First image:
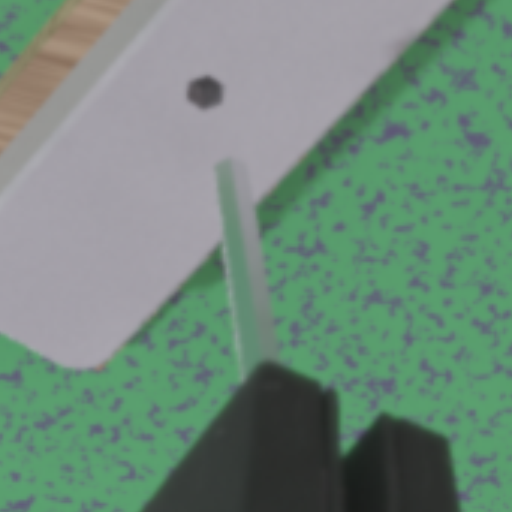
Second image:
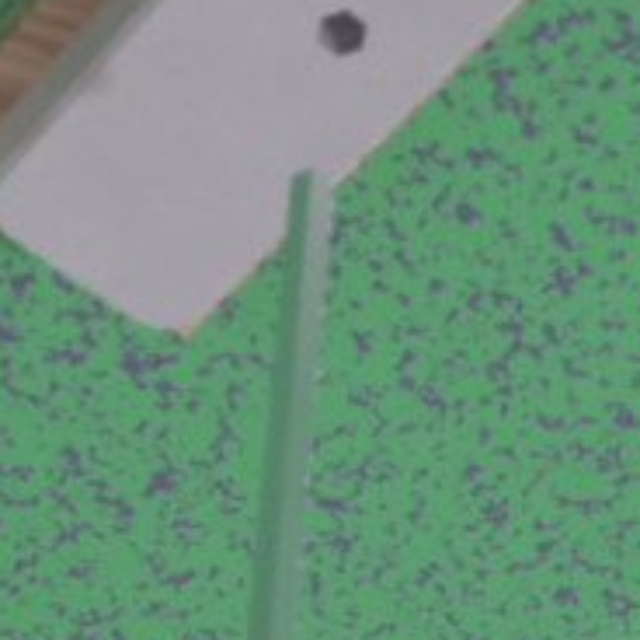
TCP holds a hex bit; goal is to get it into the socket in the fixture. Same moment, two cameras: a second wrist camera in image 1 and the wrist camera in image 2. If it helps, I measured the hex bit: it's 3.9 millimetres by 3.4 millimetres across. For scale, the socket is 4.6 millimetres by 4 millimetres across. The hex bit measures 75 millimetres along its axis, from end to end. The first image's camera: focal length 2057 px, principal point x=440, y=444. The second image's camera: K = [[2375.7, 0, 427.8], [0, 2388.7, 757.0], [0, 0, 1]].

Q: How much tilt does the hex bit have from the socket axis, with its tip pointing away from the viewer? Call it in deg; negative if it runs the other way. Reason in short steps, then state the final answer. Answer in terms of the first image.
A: Tip at x=230, y=172
30 mm back along its center line: x=253, y=321
If it were straight, that would be at x=239, y=363
The difference has a component of 39.2 px toward the viewer
At about 8.69 px/mm, that's 39.2 / 8.69 = 4.5 mm
Its tail end leans asin(4.5 / 30) = 9° that way, so its tip points away from the viewer
Answer: 9
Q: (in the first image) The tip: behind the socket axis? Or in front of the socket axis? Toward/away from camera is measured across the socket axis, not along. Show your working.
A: The first image: tip at x=230, y=172, socket at x=205, y=92
The second image: tip at x=311, y=184, socket at x=342, y=33
Let g be the gap along the axis, d the offset away from the first image's camera, and s the offset to the right in the first image
s ≈ 2.2 mm
In the first image it looks 8.0 mm out along the axis: 0.54 g + 0.84 d - 0.01 s = 8.0
In the second image it looks 11.5 mm out along the axis: 0.52 g - 0.86 d = 11.5
Solving: g = 18.4 mm, d = -2.3 mm
Answer: In front
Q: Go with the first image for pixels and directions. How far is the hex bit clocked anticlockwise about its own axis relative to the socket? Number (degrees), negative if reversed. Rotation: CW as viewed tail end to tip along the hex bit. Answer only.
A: 8
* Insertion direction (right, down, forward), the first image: [-0.10, -0.67, 0.74]
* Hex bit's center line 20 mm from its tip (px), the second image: x=295, y=371
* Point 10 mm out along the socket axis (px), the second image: x=341, y=100
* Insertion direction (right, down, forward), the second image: [-0.02, -0.74, 0.67]
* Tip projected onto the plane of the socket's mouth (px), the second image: x=315, y=56
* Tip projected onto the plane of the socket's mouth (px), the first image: x=225, y=74
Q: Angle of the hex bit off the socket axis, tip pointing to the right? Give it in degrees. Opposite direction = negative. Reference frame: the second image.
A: 2
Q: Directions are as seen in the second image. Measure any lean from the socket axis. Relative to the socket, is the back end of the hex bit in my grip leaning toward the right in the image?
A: No
